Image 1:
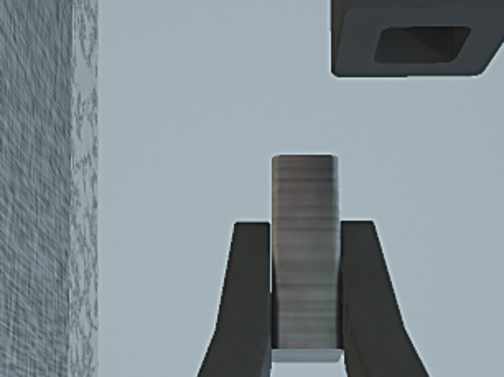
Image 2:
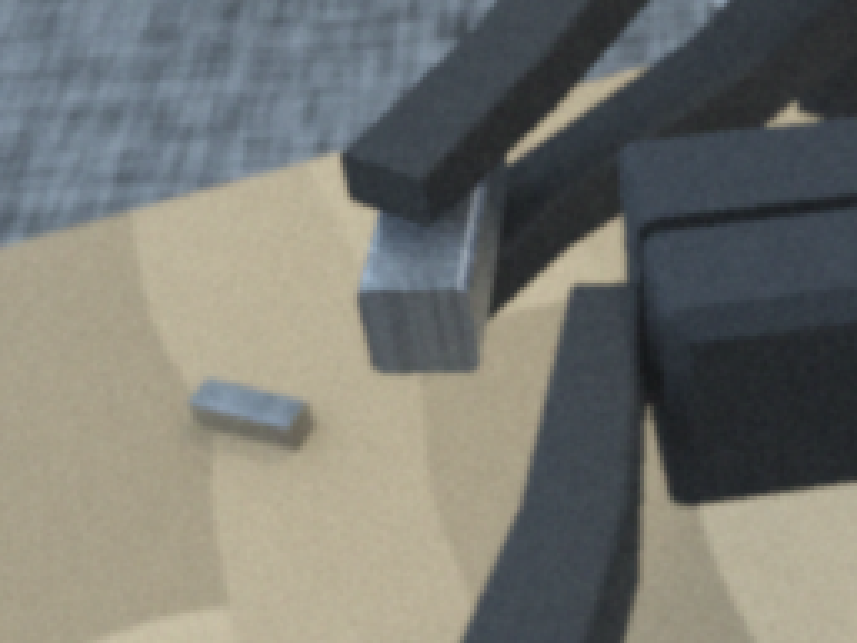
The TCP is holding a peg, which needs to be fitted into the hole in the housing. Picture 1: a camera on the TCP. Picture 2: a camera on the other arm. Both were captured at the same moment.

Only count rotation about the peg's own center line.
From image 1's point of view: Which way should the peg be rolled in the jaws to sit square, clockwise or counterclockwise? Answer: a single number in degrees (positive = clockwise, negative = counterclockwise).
0
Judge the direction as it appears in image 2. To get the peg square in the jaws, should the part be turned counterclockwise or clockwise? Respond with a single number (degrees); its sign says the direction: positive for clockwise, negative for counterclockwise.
0
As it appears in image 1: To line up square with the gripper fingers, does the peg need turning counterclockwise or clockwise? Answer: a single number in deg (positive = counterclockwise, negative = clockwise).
0
